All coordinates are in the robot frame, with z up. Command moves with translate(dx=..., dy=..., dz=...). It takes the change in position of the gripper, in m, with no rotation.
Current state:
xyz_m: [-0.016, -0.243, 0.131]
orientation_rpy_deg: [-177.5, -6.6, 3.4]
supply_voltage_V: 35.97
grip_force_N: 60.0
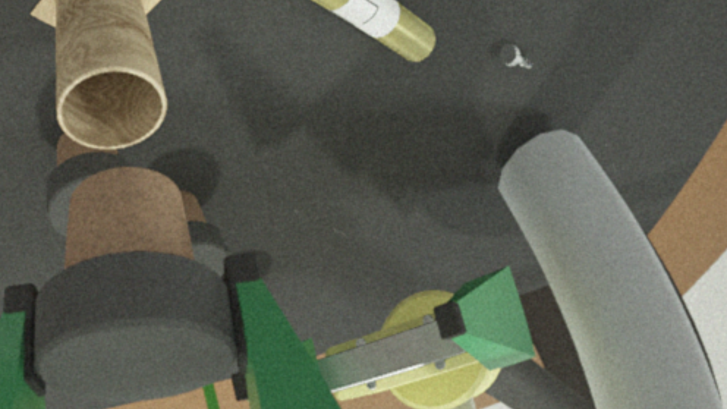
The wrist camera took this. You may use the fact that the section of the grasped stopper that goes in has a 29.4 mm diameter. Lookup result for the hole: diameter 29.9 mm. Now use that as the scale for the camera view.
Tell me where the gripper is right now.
[-0.016, -0.243, 0.131]
